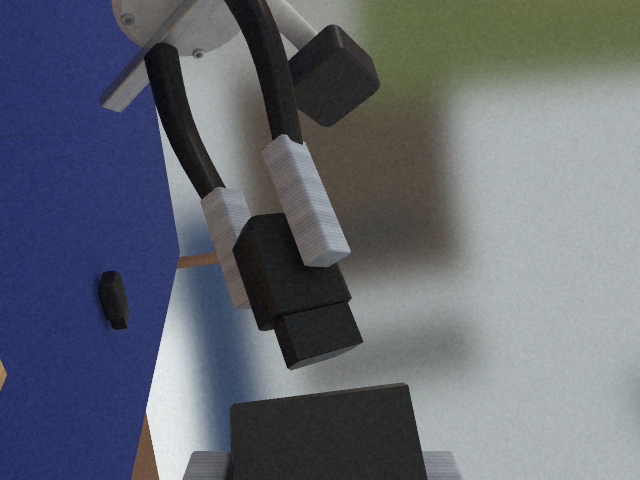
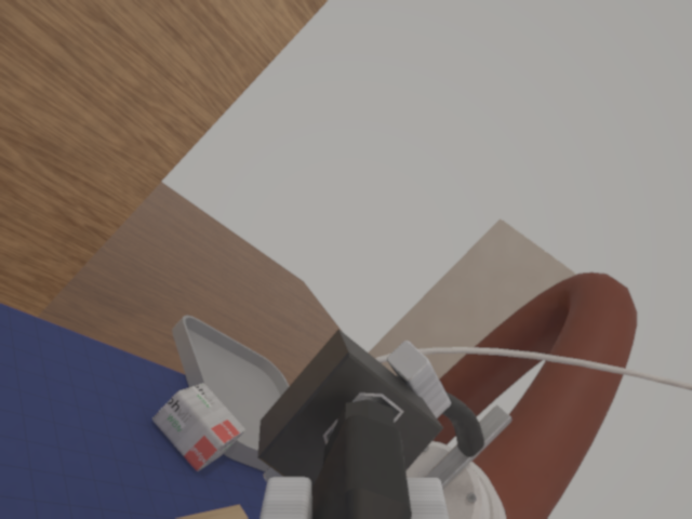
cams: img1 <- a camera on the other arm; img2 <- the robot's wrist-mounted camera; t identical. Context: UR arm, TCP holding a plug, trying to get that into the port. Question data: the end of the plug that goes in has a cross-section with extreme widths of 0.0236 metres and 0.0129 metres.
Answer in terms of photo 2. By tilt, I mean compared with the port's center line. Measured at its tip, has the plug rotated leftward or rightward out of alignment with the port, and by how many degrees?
Rightward, 10°
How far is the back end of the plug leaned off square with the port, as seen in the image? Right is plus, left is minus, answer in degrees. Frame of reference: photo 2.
-10°
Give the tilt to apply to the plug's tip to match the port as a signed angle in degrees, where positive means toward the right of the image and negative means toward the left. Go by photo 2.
-10°
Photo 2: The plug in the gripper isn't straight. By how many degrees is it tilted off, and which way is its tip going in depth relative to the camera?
7°, tip toward the camera
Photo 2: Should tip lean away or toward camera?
away
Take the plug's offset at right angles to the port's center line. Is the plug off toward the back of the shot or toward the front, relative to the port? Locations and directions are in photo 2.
Toward the front
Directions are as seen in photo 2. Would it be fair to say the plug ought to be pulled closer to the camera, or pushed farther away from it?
pushed
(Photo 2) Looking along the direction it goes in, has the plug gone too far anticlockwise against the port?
Yes
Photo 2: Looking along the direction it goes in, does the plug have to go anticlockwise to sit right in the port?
No
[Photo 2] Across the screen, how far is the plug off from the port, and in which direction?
2 mm to the left
